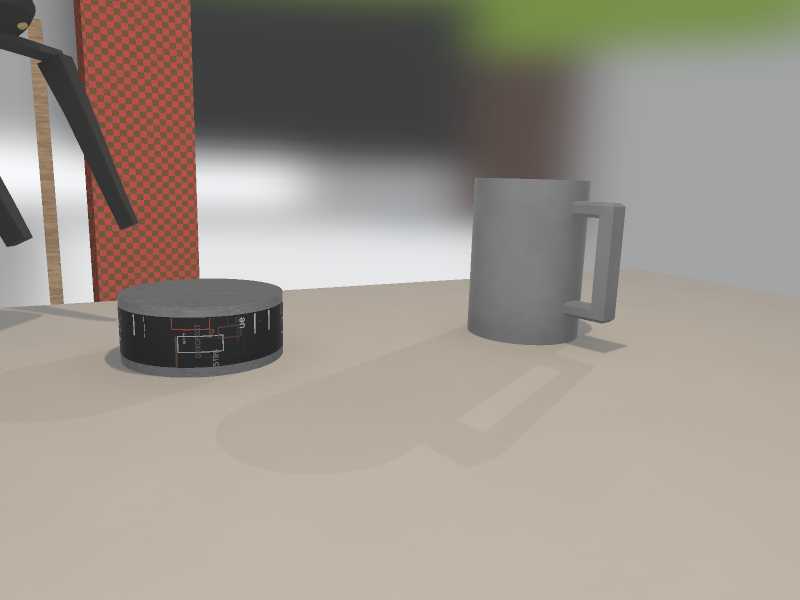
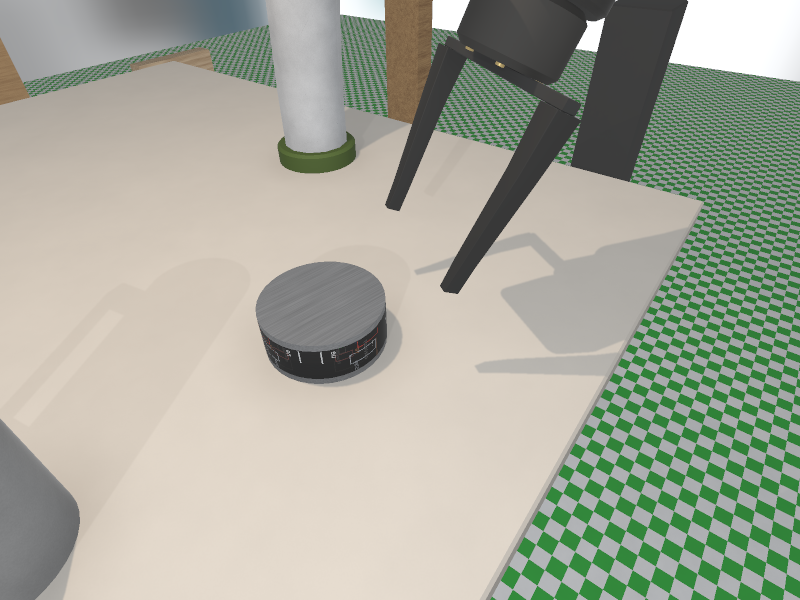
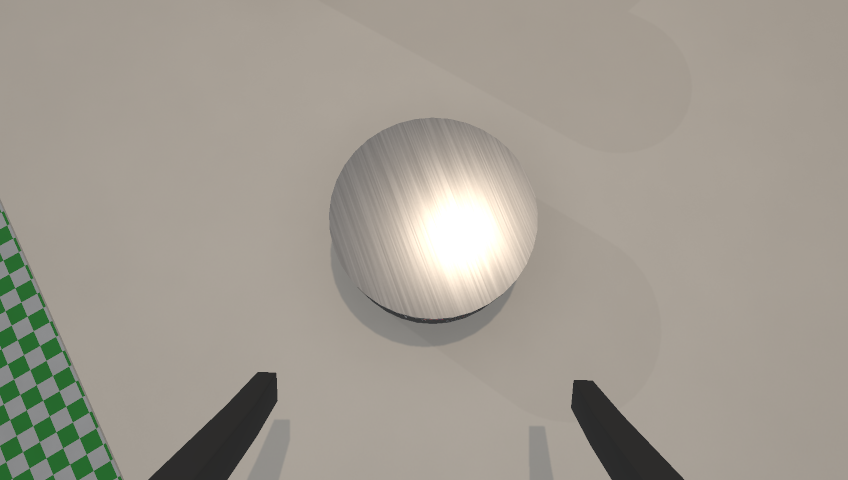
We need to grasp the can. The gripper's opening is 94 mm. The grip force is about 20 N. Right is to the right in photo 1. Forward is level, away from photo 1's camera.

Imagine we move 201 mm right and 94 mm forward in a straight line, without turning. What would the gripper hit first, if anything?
Nothing
